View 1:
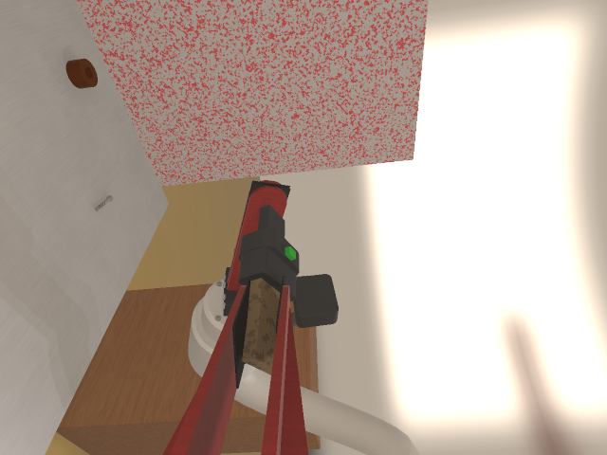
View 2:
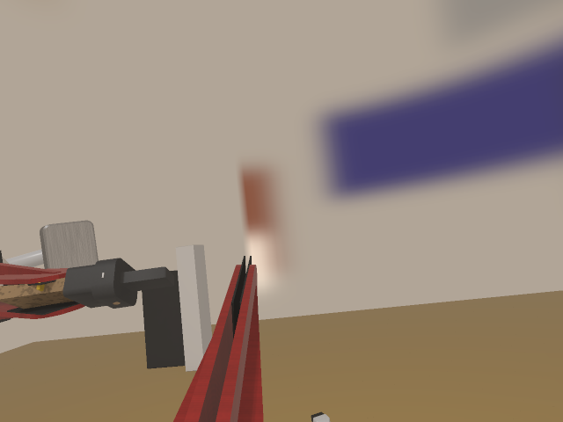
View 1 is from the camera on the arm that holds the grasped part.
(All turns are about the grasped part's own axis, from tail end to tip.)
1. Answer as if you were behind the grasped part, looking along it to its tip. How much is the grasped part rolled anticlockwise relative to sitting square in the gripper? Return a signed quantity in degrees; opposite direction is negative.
29
